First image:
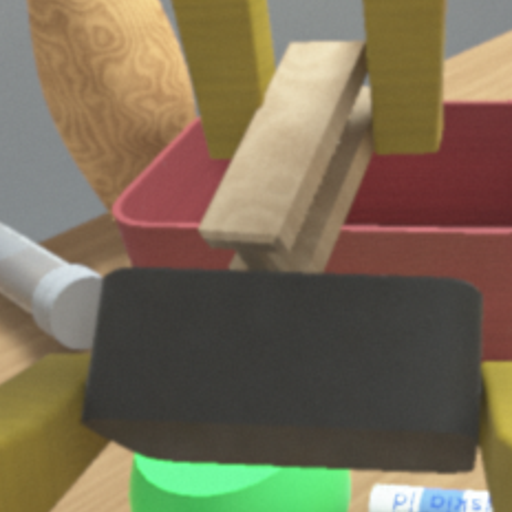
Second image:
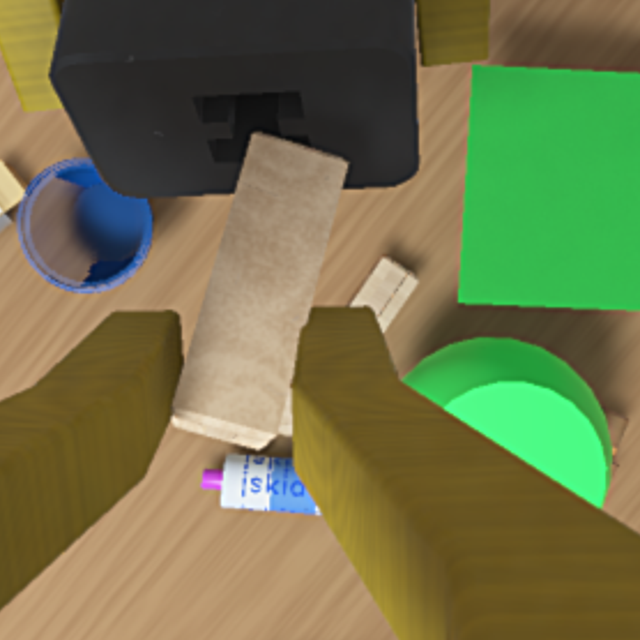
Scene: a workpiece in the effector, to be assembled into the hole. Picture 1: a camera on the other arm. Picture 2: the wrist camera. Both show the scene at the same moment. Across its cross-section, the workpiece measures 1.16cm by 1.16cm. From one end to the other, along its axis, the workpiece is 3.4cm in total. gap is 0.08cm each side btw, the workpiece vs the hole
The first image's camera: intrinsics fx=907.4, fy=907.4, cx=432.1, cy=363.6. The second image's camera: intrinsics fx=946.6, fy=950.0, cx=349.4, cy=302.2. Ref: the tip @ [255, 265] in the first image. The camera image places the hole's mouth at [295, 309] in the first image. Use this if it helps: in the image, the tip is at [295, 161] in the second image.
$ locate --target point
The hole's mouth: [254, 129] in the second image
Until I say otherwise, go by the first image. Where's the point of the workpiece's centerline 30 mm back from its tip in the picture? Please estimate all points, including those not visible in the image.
[334, 92]

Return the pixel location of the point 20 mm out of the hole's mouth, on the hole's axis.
[308, 165]

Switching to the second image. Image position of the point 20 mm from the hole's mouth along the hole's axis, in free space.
[244, 265]

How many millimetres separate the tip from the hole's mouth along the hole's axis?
5.7 mm

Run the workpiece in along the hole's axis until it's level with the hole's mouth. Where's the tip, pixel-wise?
[297, 125]

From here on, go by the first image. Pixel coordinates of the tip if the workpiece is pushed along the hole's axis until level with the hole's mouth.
[251, 307]

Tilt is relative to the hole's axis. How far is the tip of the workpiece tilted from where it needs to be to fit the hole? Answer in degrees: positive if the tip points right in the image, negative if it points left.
-16°

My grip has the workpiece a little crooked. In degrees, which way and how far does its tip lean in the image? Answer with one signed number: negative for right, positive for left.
16°

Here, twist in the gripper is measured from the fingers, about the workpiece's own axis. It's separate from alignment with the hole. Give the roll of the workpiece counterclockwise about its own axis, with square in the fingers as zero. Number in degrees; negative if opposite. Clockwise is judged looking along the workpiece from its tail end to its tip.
-12

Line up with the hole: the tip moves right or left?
Right

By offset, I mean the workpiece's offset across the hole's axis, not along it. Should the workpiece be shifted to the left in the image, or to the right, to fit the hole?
It should be shifted to the right.

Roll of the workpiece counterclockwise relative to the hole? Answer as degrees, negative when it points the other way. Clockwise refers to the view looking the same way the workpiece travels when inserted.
-18

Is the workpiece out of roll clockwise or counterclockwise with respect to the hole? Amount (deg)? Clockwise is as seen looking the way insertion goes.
Clockwise, 18°

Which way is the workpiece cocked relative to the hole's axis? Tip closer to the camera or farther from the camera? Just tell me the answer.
Closer

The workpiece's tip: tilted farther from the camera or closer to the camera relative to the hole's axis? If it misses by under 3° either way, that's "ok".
Closer

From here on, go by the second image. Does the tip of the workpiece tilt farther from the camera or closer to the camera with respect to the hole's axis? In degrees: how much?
Closer, 13°
